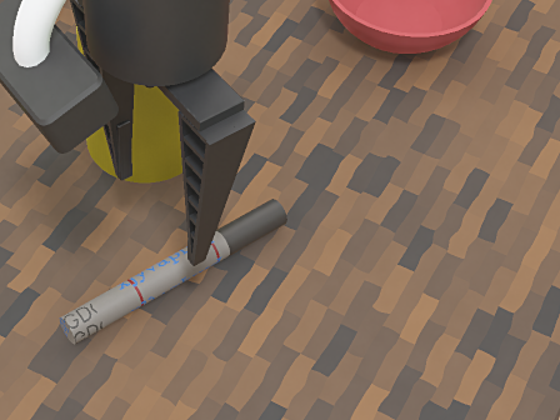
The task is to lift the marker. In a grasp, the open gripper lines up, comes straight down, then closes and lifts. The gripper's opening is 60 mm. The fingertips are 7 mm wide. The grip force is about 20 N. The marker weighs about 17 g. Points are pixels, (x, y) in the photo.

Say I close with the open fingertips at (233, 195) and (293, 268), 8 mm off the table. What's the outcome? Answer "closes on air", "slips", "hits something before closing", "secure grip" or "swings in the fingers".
secure grip
